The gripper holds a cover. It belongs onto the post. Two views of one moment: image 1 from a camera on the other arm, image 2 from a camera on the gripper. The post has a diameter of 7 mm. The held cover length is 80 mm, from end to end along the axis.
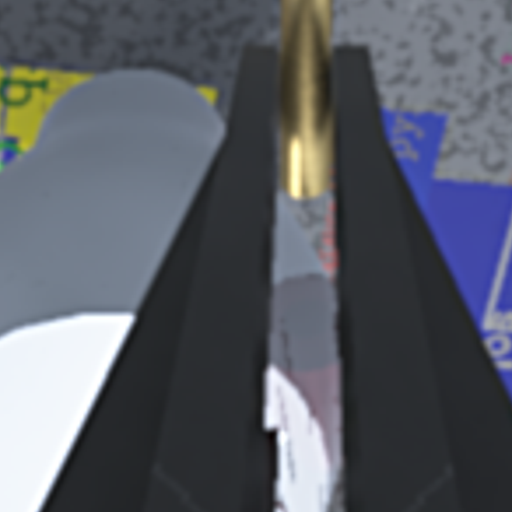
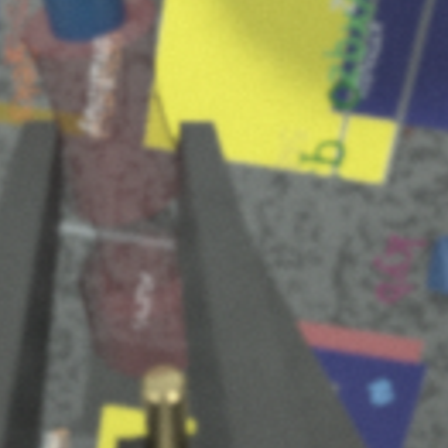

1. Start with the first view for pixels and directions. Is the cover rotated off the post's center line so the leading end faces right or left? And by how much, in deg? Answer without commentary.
7° left
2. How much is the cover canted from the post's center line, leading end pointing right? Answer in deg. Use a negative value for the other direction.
-7
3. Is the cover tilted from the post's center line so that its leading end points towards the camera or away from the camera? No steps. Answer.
Towards
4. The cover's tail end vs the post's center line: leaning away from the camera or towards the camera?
Away
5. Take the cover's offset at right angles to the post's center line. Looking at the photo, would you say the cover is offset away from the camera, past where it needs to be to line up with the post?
No
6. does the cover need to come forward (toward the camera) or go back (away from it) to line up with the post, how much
back, 5 mm
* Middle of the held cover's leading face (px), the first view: (307, 318)
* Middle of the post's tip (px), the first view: (304, 187)
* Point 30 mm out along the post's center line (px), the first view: (303, 372)
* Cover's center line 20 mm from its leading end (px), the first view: (323, 434)
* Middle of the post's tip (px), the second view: (163, 380)
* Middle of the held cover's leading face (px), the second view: (156, 326)
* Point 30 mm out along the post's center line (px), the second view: (154, 231)
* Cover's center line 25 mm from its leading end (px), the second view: (125, 187)
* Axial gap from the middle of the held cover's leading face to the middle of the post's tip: 17 mm
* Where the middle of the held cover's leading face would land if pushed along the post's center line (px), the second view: (161, 409)
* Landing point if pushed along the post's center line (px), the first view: (308, 208)
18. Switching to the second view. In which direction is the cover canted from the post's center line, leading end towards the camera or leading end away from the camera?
Towards
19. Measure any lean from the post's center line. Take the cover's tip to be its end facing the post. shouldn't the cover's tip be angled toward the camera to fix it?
no
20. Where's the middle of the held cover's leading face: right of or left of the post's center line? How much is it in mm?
1 mm left
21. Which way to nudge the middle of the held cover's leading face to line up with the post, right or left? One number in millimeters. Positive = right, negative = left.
+1
